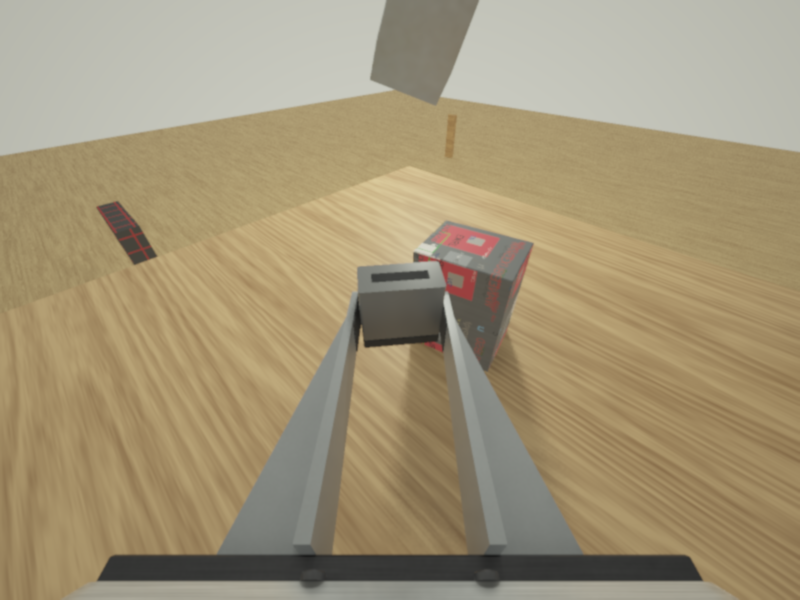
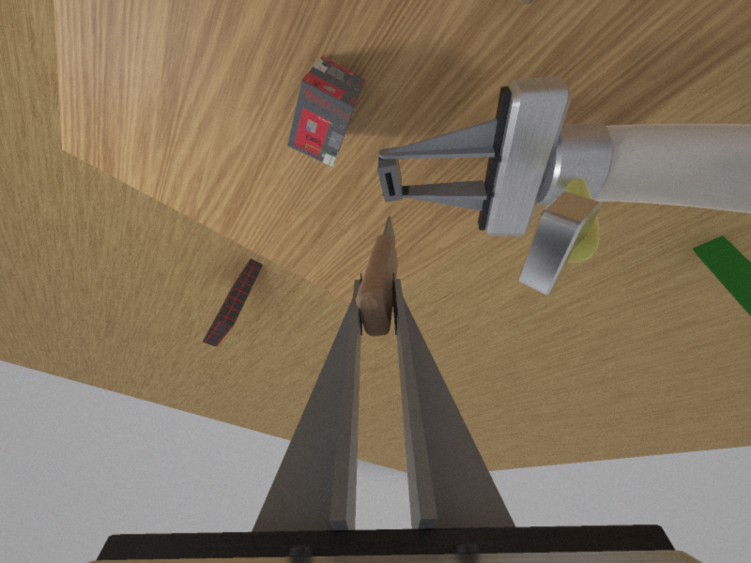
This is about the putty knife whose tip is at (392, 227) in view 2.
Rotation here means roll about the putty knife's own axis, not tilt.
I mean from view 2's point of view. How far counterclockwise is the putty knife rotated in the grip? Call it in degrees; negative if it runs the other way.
12.1
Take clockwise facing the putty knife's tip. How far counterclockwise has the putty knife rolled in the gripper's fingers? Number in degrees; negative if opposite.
-12.1
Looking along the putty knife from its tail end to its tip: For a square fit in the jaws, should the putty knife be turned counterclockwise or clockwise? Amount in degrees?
12.1° clockwise
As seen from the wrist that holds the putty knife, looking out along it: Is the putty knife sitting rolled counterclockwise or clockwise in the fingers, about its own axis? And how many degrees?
12.1° counterclockwise
